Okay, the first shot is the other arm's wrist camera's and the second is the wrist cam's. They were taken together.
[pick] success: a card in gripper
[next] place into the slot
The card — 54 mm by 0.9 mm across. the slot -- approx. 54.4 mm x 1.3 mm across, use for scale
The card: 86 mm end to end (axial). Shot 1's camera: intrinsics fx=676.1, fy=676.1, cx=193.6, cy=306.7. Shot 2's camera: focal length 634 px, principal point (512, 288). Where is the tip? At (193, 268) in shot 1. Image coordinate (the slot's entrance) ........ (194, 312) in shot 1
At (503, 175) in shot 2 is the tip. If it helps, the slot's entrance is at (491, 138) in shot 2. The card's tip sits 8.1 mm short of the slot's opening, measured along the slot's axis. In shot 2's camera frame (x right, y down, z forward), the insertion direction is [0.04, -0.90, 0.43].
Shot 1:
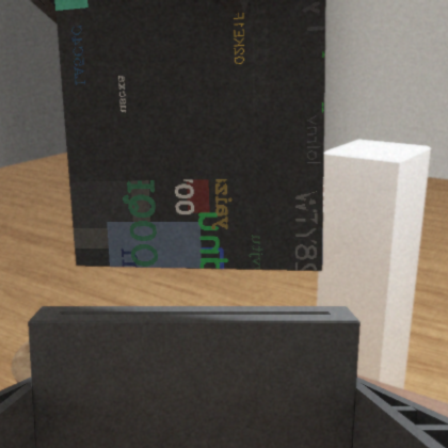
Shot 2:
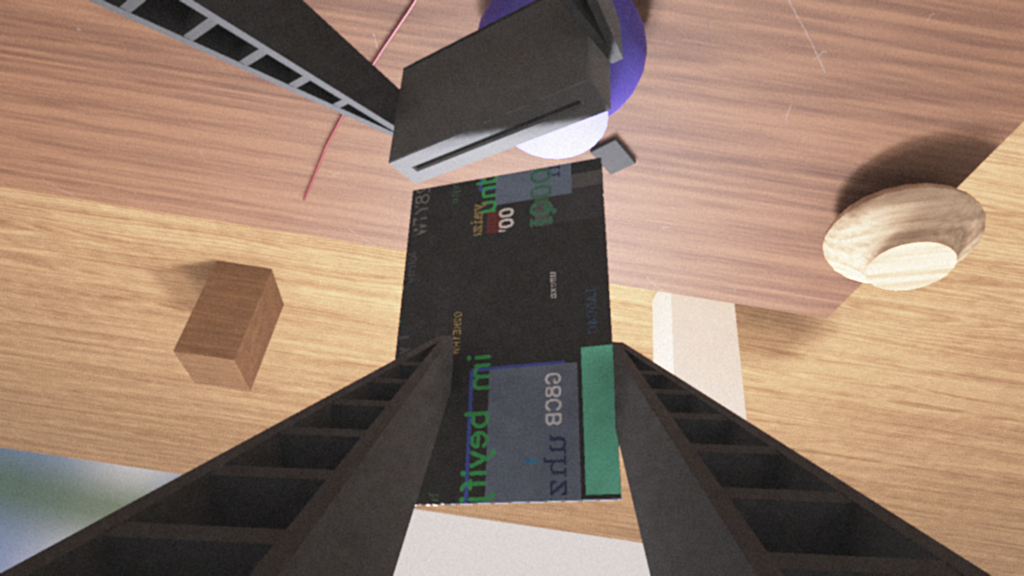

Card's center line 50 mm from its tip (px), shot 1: (184, 14)
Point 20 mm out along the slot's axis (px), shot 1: (194, 215)
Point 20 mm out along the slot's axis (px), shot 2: (487, 200)
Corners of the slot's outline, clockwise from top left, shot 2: (417, 166), (575, 103), (578, 106), (419, 169)
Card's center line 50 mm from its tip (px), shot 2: (498, 345)
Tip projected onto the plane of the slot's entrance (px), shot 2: (505, 151)
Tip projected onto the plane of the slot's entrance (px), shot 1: (193, 305)
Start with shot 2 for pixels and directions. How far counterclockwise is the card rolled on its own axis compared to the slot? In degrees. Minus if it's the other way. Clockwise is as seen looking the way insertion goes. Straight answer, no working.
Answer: -16
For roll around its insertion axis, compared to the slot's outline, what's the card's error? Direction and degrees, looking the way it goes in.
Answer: Clockwise 16°
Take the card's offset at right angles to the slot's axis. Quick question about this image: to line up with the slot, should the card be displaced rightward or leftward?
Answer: It should be displaced leftward.
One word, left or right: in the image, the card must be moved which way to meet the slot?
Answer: left
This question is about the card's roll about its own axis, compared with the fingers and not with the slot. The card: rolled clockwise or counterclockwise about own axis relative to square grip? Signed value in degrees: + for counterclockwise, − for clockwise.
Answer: 16
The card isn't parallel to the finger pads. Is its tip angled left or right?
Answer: Left
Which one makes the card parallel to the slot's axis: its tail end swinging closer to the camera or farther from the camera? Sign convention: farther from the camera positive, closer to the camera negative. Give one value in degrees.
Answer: 1
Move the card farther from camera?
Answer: No
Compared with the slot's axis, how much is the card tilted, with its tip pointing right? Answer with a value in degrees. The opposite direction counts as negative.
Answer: -2
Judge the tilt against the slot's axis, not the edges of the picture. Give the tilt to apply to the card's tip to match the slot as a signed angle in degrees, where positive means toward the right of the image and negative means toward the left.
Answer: +2°
